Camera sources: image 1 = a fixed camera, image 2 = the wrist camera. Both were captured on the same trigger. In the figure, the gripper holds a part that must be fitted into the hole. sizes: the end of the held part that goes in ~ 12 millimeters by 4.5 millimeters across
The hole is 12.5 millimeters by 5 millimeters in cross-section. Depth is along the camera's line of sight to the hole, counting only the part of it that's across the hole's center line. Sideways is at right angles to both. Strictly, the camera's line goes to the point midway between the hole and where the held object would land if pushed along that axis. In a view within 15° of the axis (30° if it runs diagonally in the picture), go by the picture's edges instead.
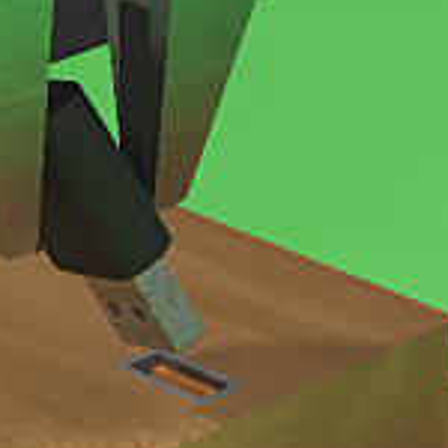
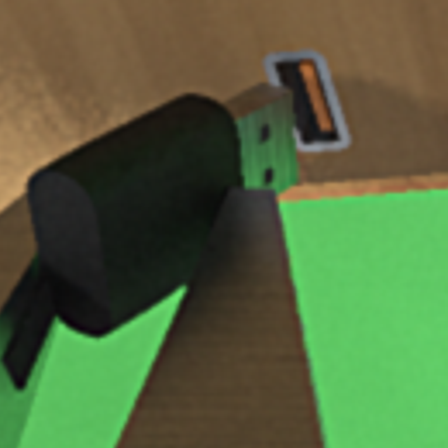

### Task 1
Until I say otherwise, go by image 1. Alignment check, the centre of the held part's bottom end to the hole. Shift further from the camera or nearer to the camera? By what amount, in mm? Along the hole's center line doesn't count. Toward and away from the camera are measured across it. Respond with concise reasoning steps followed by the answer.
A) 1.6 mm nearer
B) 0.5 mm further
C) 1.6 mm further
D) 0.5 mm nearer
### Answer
Image 1: tip at (164, 338), hole at (179, 375)
Image 2: tip at (280, 132), hole at (308, 102)
Let g be the gap along the axis, d the offset away from image 1's camera, and s the offset to the right in image 1
s ≈ -1.7 mm
In image 1 it looks 4.3 mm out along the axis: 0.9 g + 0.44 d = 4.3
In image 2 it looks 4.3 mm out along the axis: 0.63 g - 0.75 d + 0.21 s = 4.3
Solving: g = 5.5 mm, d = -1.6 mm
Final answer: C
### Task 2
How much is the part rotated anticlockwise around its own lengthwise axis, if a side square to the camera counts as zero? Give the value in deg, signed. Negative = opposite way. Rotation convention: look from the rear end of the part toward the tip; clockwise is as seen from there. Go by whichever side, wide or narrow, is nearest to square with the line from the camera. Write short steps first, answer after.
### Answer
Across its tip, its midline runs from (150, 350) to (177, 325)
Square to the camera, that would run from (147, 348) to (181, 327)
So it's rolled about 24° anticlockwise
Final answer: 24
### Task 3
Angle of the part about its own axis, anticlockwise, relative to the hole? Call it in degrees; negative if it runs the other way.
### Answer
-6
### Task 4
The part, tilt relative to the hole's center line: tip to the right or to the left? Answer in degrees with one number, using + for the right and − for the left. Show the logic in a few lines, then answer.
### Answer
Tip at (164, 338)
20 mm back along its center line: (79, 197)
If it were straight, that would be at (161, 174)
The difference has a component of 82.4 px to the left
At about 8.96 px/mm, that's 82.4 / 8.96 = 9.2 mm
Its rear end leans asin(9.2 / 20) = 27° that way, so its tip points to the right
Final answer: 27
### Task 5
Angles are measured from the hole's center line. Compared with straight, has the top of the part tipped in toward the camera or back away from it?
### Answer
It has tipped 3 degrees in toward the camera.
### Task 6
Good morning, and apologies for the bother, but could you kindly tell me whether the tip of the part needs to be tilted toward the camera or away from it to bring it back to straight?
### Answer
Toward
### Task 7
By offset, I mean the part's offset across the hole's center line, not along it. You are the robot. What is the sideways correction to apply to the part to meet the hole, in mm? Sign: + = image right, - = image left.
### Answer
+1.7 mm
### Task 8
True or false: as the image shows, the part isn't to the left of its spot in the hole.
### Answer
False
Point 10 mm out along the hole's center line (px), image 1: (178, 296)
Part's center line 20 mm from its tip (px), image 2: (164, 201)
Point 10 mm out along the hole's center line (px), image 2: (292, 155)
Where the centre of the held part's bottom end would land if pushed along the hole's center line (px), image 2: (289, 104)
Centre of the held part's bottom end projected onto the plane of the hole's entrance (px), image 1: (164, 381)
